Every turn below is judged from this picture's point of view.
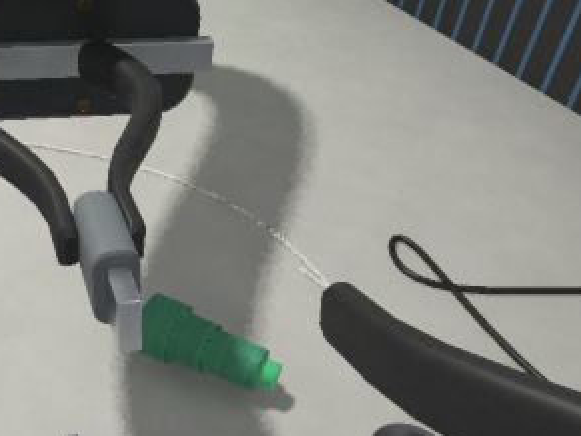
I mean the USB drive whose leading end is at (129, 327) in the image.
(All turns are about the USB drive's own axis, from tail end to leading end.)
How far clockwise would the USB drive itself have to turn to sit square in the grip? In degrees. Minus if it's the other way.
+4
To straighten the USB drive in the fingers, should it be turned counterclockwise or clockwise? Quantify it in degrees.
Clockwise, 4°
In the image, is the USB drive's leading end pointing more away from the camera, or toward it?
Toward
